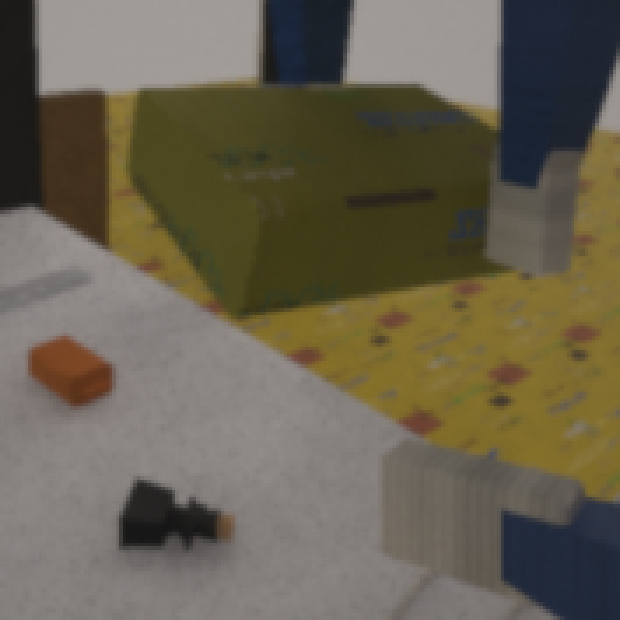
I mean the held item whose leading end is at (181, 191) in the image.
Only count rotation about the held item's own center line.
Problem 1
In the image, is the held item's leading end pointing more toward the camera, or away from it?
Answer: toward
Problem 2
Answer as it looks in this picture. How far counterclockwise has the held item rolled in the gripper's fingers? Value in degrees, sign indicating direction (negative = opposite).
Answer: -18
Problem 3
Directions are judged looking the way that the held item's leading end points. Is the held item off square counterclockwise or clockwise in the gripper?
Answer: counterclockwise
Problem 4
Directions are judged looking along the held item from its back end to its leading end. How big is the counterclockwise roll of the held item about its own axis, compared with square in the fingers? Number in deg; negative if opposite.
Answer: 18
